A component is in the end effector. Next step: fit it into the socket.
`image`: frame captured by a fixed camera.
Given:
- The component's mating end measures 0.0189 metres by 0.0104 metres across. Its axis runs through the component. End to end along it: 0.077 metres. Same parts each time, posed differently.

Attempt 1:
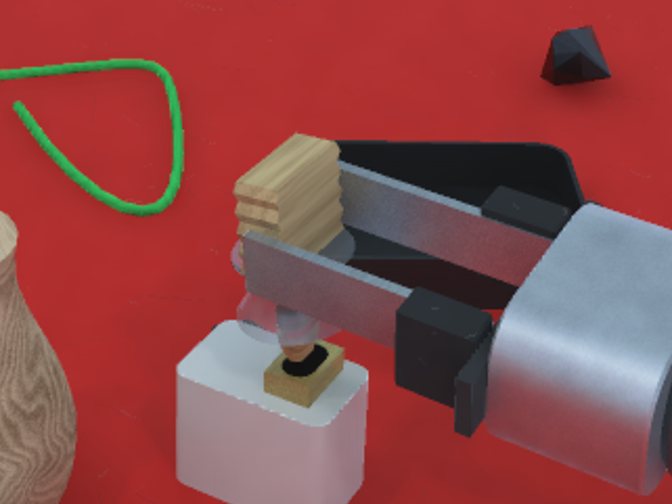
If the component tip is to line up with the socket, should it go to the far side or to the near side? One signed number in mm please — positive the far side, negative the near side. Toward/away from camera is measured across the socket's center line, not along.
-0.8

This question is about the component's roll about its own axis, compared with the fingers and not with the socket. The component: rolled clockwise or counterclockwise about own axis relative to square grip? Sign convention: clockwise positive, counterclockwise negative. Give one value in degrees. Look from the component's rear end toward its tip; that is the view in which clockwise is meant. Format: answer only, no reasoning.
-1
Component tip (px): [300, 353]

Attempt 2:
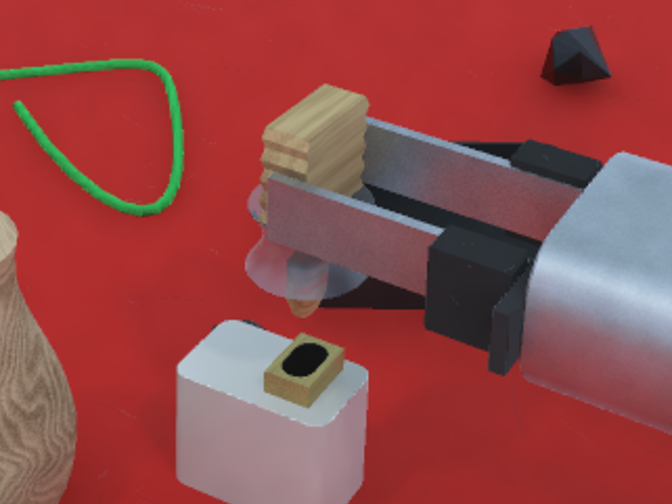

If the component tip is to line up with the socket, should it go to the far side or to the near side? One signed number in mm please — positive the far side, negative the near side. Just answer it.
6.1

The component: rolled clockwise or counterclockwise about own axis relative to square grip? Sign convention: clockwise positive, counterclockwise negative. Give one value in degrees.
0
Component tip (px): [305, 309]

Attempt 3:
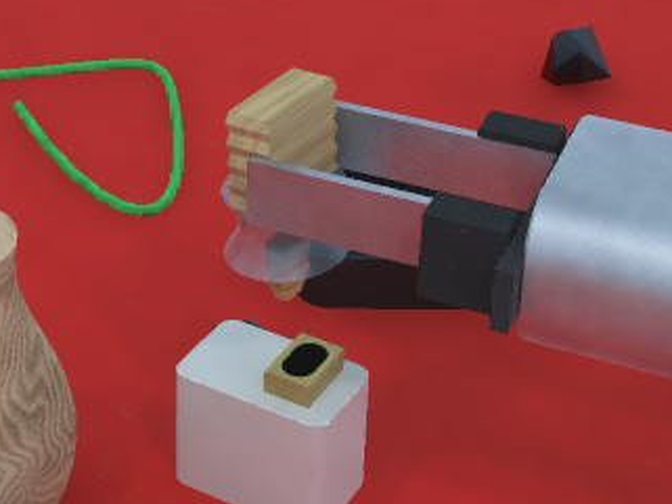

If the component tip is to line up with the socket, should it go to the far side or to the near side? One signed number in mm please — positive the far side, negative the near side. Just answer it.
-0.9

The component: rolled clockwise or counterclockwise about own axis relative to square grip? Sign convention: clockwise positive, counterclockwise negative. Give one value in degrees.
11
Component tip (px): [288, 292]

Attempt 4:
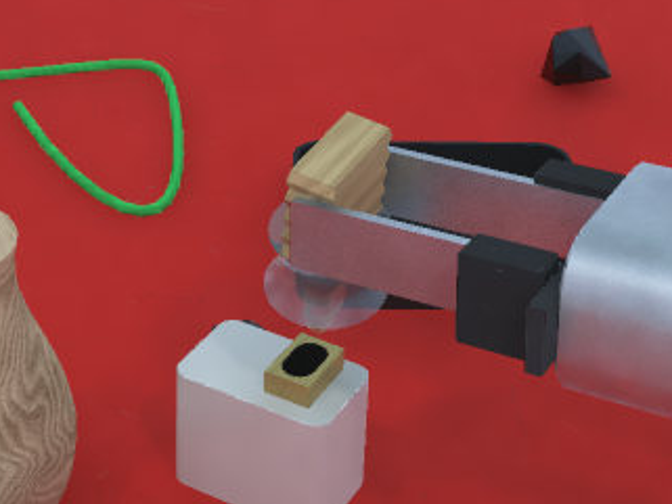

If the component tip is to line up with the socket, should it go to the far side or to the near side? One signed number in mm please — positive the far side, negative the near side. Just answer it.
3.6

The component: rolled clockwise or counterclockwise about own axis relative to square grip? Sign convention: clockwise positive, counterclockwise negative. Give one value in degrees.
-1
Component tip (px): [321, 322]

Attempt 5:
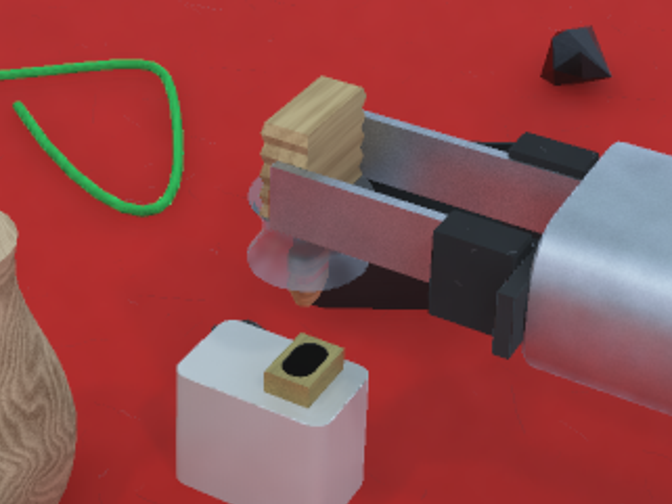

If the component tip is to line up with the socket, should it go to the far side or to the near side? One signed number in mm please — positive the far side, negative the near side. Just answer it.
0.0

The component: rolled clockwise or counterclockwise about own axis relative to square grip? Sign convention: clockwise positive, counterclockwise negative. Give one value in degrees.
0
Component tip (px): [307, 297]
